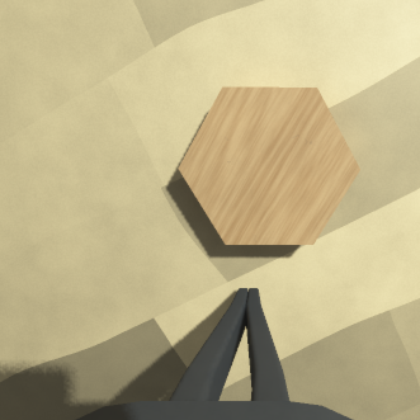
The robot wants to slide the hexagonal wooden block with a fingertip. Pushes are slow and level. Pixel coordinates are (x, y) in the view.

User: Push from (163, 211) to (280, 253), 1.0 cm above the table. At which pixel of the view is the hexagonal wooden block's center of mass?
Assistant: (269, 167)

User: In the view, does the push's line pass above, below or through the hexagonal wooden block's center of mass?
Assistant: Below it

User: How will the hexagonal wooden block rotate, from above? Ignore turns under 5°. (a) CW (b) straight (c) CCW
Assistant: c
